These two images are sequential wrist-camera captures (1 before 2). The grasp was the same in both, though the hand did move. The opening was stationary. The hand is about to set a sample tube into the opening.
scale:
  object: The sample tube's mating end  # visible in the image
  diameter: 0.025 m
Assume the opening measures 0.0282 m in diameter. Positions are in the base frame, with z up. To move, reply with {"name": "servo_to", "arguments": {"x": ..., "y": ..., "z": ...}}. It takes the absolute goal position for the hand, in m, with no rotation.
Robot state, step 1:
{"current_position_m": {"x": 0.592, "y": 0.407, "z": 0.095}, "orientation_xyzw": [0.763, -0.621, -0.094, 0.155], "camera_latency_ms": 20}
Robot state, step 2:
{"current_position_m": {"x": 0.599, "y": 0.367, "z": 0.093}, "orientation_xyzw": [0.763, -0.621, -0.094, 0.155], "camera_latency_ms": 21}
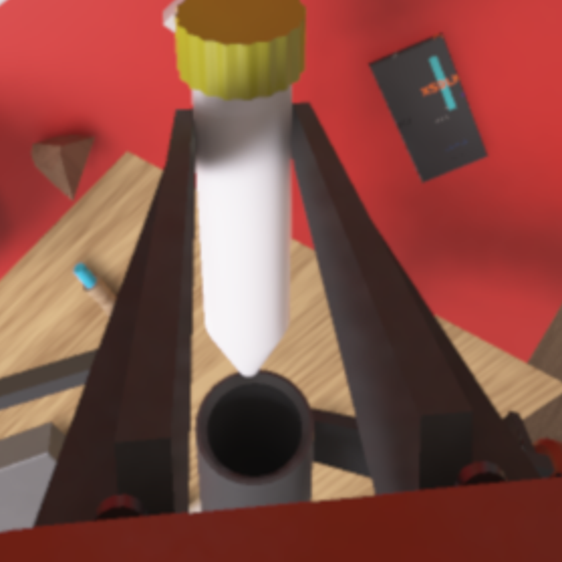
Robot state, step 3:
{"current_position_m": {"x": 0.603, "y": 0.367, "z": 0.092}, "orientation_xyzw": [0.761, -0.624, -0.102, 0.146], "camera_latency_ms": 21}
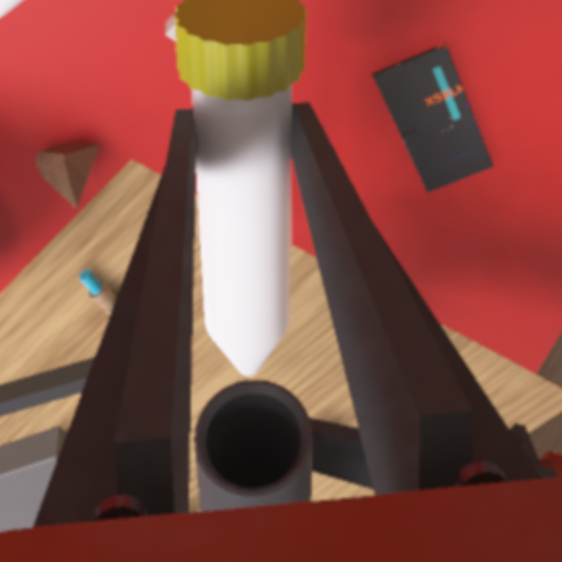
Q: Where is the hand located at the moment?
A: {"x": 0.603, "y": 0.367, "z": 0.092}
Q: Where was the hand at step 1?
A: {"x": 0.592, "y": 0.407, "z": 0.095}
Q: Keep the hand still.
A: {"name": "servo_to", "arguments": {"x": 0.603, "y": 0.367, "z": 0.092}}
